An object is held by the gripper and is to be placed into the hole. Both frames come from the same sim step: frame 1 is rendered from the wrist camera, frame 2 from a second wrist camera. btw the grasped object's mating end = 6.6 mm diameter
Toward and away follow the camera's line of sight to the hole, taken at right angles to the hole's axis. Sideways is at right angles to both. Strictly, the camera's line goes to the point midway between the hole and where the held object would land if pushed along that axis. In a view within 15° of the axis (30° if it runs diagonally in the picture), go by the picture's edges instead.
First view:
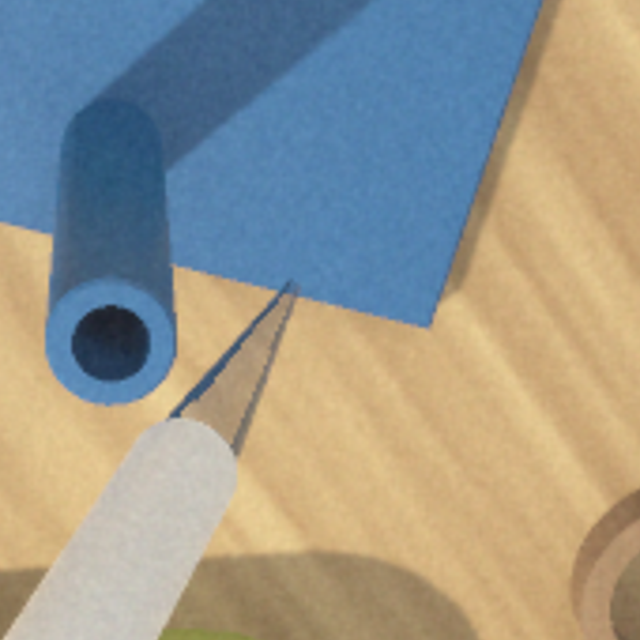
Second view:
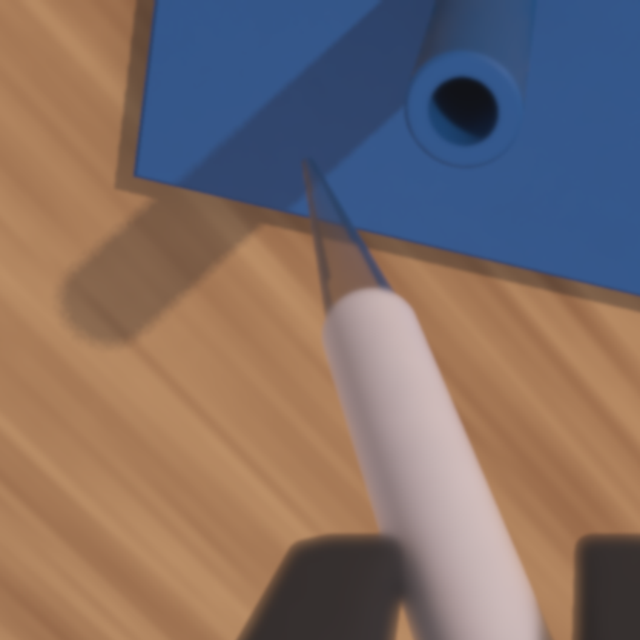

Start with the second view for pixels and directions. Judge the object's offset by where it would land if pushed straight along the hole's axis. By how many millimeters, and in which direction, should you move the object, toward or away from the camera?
10.4 mm toward the camera

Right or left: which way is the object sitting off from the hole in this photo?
left

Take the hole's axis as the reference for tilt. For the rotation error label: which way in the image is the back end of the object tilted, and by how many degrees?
Right, 13.8°
